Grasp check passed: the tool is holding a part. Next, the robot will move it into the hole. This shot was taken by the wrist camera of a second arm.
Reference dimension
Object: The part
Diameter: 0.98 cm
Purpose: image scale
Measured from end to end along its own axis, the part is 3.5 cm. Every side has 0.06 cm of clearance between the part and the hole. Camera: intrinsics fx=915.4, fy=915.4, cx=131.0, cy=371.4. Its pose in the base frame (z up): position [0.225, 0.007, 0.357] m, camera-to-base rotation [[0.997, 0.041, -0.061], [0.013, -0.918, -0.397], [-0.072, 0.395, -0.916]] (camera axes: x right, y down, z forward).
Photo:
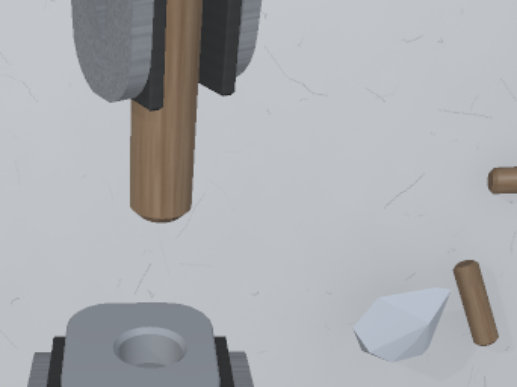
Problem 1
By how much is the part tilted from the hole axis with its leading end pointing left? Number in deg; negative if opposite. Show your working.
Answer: Leading end at (160, 212)
30 mm back along its center line: (166, 17)
If it were straight, that would be at (163, 15)
The difference has a component of 2.8 px right
At about 7.19 px/mm, that's 2.8 / 7.19 = 0.4 mm
Its back end leans asin(0.4 / 30) = 1° that way, so its leading end points left
Final answer: 1
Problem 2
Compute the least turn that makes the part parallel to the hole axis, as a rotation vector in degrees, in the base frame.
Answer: [-2, 0, 1]
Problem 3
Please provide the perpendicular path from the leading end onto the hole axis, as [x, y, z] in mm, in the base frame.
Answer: [-1.3, -0.3, 1.4]
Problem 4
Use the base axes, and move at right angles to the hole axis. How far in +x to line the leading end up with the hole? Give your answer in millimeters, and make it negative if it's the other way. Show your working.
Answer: Move right ≈ -1.3 mm, along [1.00, 0.01, -0.04]
Move away from the camera ≈ -1.4 mm, along [-0.05, 0.20, -0.98]
x: -1.3 × 1.0 + -1.4 × -0.05 = -1.2 mm
Final answer: -1.2
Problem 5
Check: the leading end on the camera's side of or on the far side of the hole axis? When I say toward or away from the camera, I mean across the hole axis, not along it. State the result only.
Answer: Far side
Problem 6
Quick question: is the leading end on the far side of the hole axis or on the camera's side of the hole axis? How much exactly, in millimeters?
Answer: 1.4 mm to the far side
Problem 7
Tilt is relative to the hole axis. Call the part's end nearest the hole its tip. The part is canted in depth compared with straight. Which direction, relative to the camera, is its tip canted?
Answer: Away from the camera
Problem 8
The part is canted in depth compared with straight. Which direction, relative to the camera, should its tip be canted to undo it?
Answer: Toward the camera
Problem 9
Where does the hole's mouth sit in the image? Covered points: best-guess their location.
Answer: (150, 346)
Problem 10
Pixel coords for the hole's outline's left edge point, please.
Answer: (118, 346)
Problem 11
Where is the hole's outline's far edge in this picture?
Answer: (150, 329)
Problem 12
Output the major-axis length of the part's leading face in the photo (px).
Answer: 43
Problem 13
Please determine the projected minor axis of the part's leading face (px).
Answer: 20
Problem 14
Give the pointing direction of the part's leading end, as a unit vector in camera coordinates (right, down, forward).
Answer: [-0.01, 0.80, 0.60]
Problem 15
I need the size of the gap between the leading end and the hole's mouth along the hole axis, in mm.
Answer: 24.6
